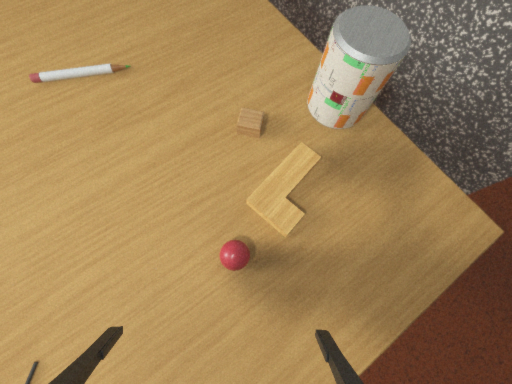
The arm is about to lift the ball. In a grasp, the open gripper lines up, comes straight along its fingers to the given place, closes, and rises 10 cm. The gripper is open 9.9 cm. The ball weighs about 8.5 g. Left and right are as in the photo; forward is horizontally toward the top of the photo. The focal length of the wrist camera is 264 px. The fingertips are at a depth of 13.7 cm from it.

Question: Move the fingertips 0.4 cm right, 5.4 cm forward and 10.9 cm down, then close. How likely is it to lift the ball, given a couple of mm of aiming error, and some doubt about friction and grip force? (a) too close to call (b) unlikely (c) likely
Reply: c

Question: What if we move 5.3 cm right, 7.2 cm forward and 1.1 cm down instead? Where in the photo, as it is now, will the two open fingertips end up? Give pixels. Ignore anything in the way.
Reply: [232, 203] and [381, 208]
